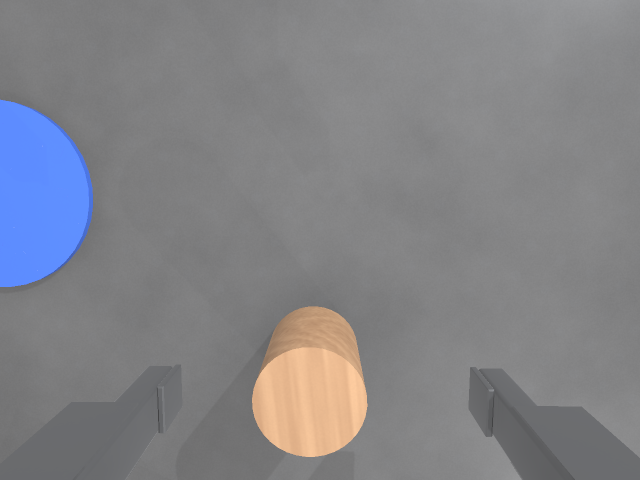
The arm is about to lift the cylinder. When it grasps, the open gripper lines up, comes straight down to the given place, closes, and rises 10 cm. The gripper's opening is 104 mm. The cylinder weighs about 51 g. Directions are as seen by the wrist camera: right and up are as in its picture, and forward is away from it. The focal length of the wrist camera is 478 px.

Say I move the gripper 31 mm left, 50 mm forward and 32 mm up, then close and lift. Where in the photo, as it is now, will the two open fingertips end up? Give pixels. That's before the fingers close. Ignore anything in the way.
(147, 284) and (369, 285)

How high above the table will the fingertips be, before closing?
9 mm

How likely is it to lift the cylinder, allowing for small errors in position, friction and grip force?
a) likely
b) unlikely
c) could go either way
b

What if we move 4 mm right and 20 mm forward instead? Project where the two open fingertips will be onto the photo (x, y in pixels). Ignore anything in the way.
(206, 370) and (464, 372)

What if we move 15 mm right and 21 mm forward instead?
(234, 369) and (490, 371)

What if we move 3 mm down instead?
(181, 394) and (468, 397)

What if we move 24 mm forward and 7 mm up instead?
(198, 349) and (451, 351)
